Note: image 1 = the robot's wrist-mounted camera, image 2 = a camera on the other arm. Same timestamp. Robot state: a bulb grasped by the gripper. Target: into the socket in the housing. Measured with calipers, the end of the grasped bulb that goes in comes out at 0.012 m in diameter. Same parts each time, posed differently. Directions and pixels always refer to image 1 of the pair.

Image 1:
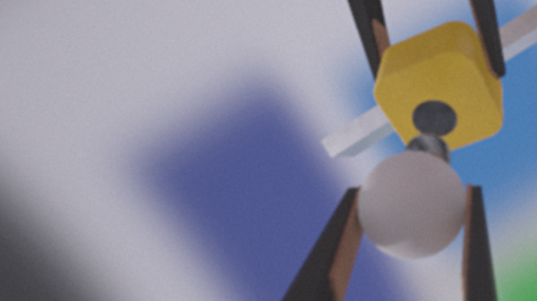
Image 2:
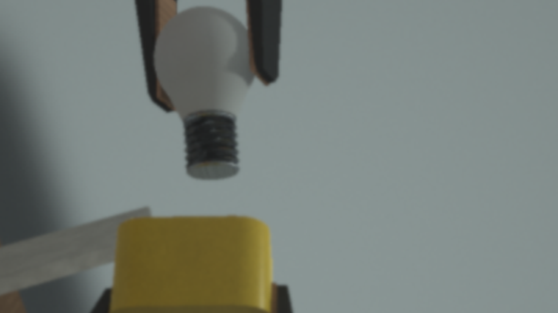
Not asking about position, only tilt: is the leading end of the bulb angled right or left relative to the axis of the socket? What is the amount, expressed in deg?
right, 4°
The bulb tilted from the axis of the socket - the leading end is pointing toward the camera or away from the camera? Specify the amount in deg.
away, 13°

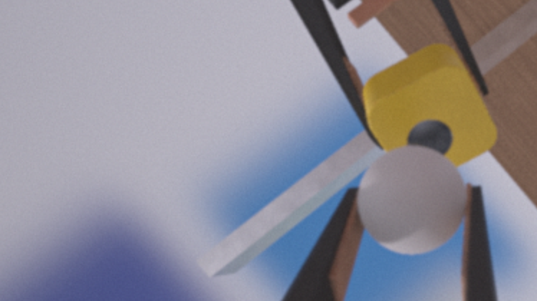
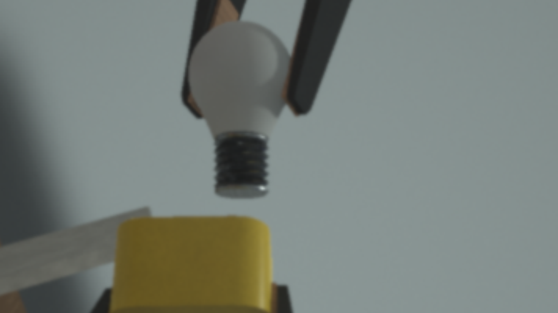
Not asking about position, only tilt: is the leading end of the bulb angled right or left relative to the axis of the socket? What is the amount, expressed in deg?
right, 4°
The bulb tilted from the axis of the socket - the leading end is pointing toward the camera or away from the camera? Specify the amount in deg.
away, 16°
